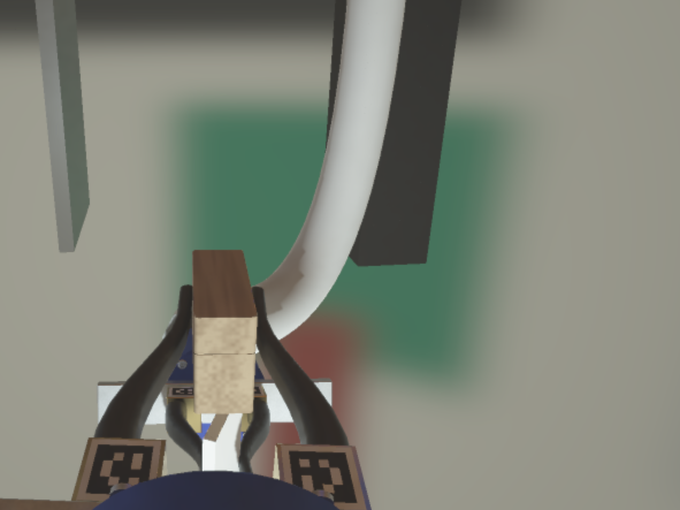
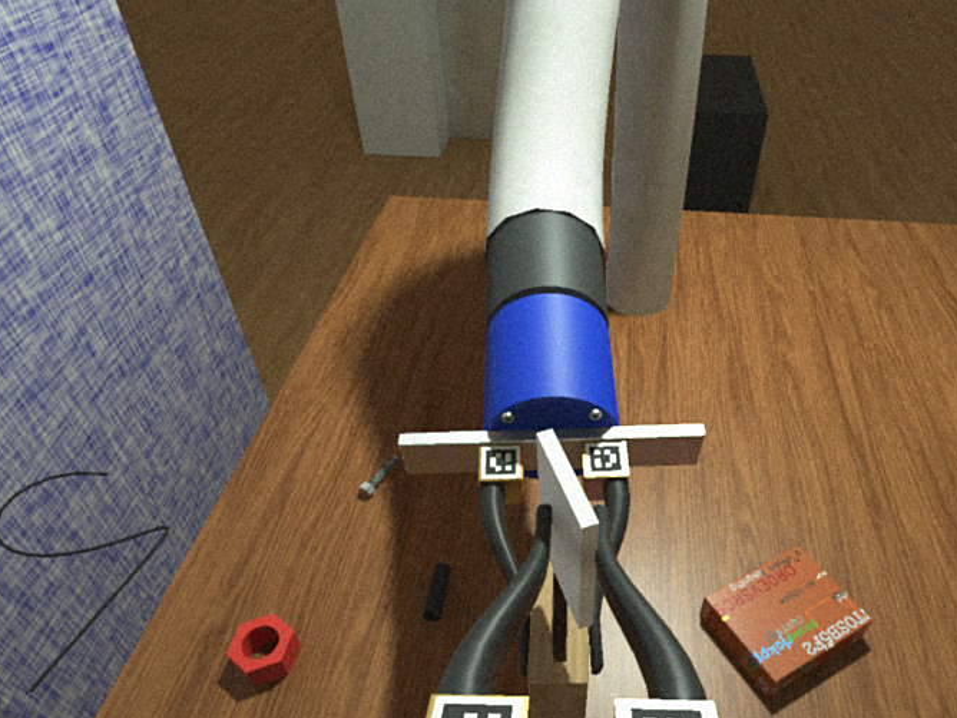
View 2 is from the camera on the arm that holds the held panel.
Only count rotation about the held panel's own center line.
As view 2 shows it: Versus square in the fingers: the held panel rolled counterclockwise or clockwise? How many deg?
counterclockwise, 22.0°
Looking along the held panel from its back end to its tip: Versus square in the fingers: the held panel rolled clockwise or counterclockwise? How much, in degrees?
counterclockwise, 22.0°
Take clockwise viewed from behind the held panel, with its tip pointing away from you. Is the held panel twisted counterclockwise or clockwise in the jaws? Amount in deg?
counterclockwise, 22.0°
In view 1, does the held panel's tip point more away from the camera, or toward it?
toward
